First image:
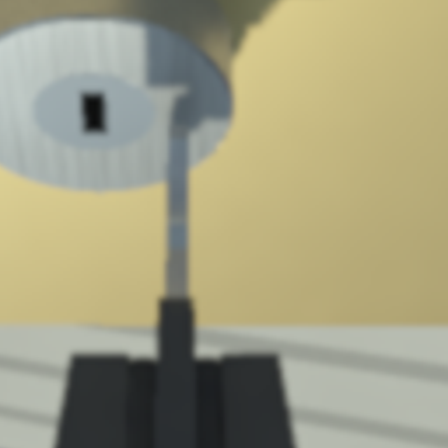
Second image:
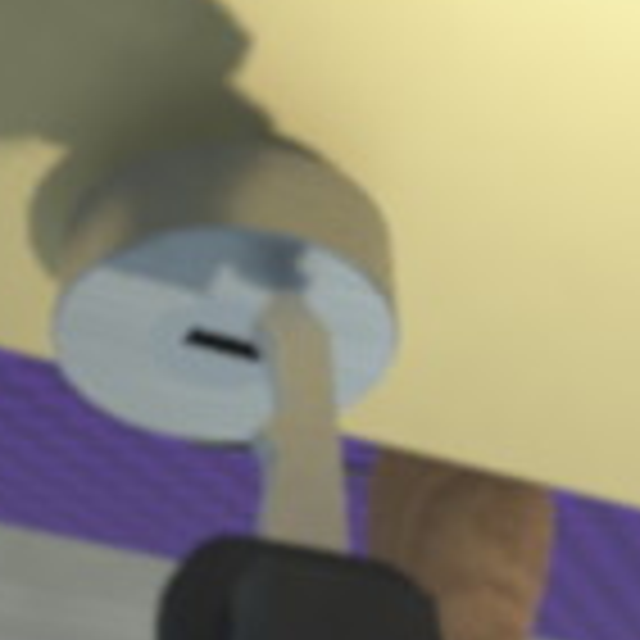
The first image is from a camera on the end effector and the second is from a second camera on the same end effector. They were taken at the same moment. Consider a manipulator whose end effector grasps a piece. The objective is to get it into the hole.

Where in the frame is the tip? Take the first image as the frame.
[178, 130]

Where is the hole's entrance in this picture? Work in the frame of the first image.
[93, 112]

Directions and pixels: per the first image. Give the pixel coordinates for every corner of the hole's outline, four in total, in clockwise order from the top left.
[79, 90], [105, 90], [107, 134], [82, 133]

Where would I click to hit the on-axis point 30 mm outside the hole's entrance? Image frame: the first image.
[71, 410]

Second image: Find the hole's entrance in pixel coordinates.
[225, 344]

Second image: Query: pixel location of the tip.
[284, 299]

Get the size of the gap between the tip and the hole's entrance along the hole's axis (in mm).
1 mm

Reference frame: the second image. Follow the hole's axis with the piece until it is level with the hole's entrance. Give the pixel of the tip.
[284, 288]

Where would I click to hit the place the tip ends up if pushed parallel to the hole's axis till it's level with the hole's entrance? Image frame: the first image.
[178, 121]

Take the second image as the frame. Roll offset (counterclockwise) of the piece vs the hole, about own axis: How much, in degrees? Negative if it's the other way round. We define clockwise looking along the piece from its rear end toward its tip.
0

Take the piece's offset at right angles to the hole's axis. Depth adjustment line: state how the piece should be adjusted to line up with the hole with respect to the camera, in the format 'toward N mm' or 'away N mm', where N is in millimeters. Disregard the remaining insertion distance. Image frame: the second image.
away 7 mm

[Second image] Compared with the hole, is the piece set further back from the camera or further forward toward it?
Further forward

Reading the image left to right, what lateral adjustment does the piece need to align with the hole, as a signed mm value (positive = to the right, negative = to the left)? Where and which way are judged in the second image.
-5 mm

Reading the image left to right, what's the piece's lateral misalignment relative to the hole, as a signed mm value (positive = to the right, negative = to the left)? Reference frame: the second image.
+5 mm

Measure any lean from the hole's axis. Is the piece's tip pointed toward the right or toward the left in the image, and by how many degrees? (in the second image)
Toward the left, 2°

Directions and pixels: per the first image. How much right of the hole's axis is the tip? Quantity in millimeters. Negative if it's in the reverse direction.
9

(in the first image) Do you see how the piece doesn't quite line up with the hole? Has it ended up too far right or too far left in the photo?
It's ended up too far right.
